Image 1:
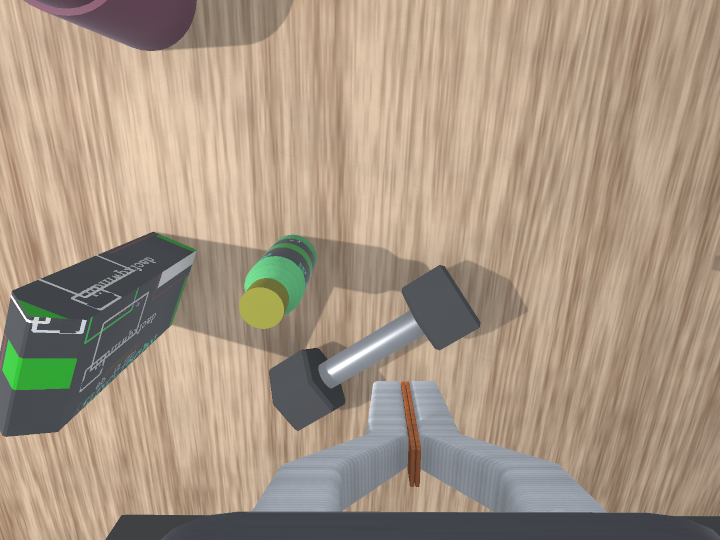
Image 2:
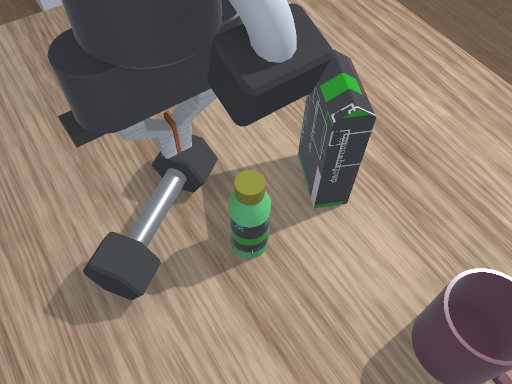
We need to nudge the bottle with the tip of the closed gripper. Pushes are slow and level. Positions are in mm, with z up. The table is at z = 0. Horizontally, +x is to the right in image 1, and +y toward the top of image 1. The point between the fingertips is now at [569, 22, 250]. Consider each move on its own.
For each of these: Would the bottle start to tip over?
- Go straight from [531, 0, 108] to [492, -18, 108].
Yes
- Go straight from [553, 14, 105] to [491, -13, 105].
Yes
